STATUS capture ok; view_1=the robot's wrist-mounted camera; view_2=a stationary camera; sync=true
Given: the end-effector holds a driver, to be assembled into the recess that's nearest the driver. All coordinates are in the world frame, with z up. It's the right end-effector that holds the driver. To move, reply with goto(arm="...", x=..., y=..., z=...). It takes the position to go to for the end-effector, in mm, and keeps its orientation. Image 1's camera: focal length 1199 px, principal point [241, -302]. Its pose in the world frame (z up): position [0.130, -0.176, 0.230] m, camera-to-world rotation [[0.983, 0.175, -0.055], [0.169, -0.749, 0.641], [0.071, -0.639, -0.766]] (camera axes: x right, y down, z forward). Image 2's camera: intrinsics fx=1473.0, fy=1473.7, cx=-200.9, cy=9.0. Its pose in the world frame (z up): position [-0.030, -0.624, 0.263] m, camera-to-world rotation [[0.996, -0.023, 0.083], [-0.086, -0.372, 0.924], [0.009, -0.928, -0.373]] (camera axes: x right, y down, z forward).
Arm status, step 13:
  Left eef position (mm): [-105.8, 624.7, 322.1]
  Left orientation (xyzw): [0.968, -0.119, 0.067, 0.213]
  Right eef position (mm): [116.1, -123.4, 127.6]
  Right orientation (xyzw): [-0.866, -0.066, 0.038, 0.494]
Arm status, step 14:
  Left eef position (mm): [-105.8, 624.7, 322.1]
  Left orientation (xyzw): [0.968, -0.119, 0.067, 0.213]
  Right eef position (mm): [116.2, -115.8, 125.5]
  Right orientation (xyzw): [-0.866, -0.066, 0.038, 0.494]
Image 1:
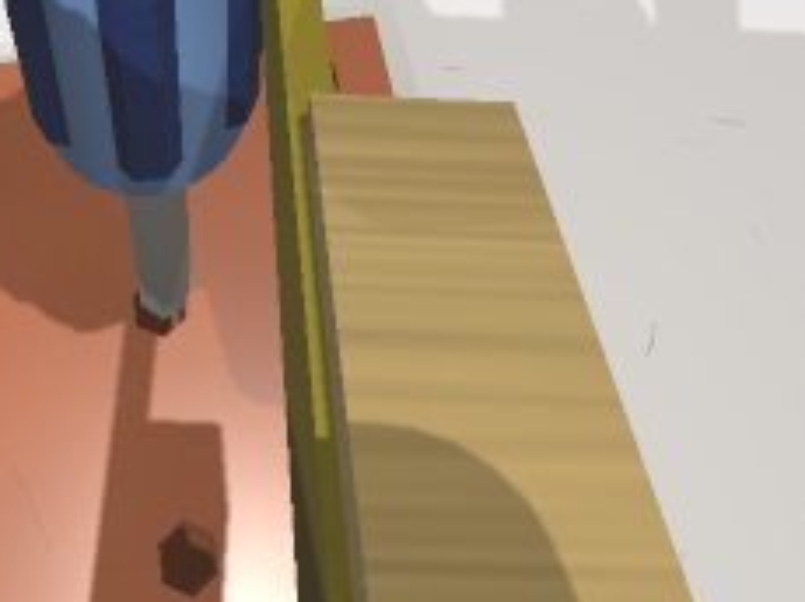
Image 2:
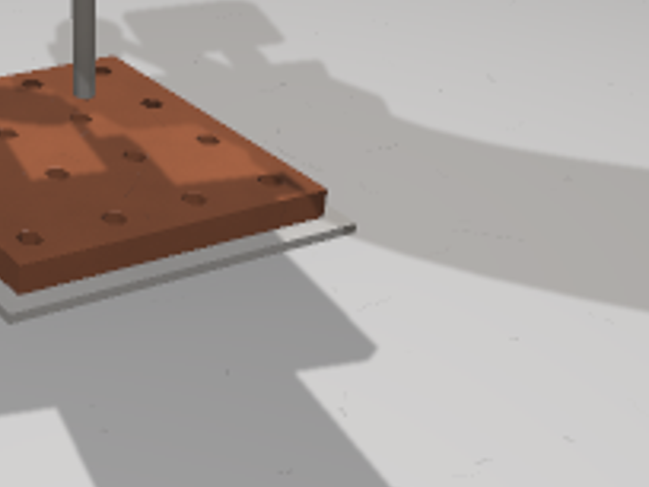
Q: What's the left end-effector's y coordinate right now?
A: 624.7
